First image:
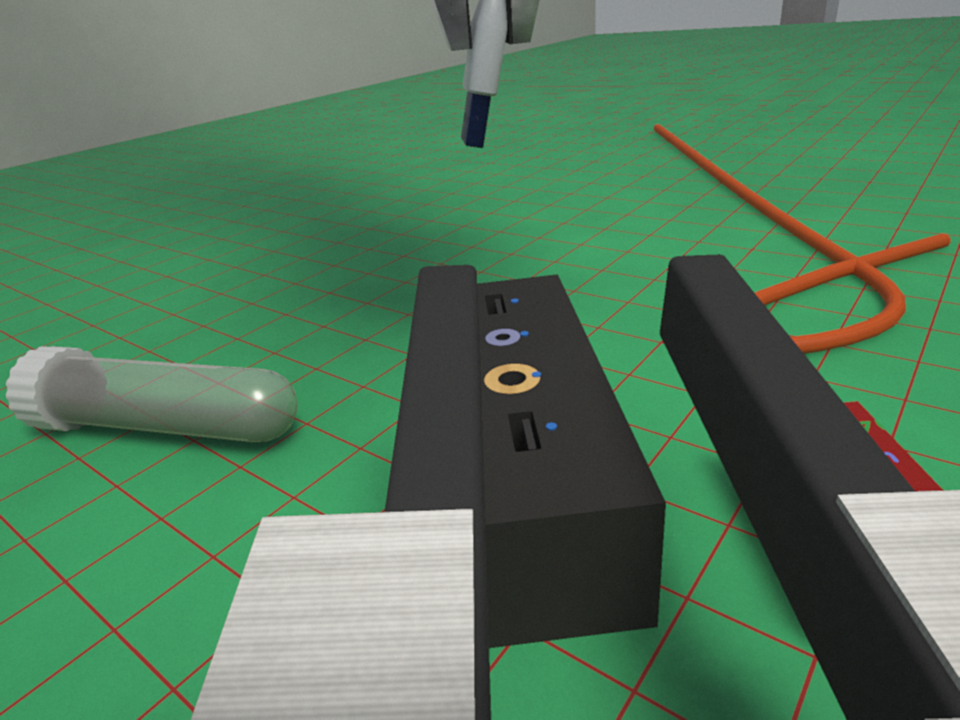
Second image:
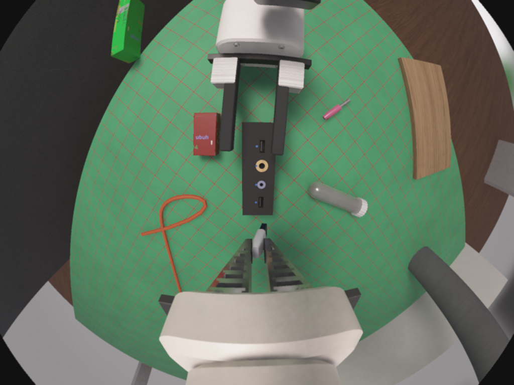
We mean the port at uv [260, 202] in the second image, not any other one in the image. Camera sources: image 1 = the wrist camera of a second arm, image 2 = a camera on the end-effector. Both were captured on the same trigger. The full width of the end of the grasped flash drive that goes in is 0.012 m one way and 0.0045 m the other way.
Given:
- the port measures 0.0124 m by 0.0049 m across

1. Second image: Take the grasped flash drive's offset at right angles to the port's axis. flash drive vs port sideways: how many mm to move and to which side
0.9 mm, left

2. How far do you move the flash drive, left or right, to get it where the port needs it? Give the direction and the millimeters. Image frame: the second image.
0.9 mm left

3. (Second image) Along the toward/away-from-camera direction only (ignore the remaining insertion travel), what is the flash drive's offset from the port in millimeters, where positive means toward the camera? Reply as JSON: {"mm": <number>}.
{"mm": -8.3}

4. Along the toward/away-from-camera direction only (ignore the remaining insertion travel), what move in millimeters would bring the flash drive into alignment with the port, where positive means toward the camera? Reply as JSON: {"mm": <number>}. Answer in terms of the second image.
{"mm": 8.3}

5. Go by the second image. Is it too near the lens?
No

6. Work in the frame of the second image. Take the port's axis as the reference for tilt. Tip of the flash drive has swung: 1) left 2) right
2

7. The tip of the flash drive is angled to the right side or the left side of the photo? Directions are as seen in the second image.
It is angled to the right side.
